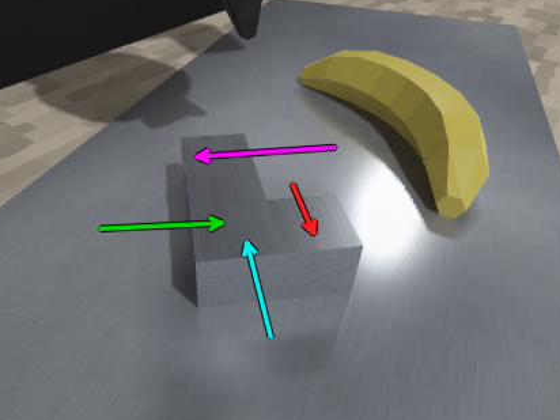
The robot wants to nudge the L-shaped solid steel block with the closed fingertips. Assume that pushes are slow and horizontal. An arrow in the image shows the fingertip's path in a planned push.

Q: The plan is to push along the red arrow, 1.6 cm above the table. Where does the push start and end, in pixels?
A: From [292, 184] to [313, 233]

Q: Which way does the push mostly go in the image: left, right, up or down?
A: down

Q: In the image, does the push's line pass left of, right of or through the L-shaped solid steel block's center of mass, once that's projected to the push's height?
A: Right of it

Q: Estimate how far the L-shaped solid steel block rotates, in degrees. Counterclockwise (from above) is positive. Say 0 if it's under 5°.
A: -24
